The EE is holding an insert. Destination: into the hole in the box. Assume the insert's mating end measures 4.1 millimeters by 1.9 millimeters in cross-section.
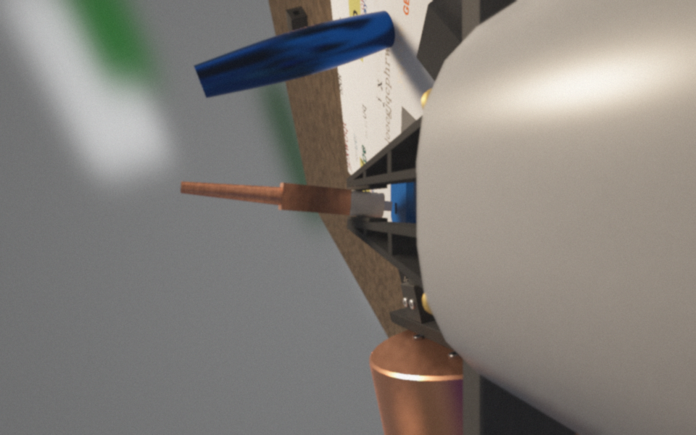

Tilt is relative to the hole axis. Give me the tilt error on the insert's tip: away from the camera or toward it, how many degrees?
Away from the camera, 7°

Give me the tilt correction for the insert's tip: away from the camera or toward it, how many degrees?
Toward the camera, 7°

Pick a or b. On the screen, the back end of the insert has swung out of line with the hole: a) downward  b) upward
b

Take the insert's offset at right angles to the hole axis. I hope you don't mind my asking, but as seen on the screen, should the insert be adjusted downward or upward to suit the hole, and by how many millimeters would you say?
Downward, 0.9 mm

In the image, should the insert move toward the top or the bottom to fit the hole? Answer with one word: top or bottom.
bottom

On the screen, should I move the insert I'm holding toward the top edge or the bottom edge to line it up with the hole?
bottom
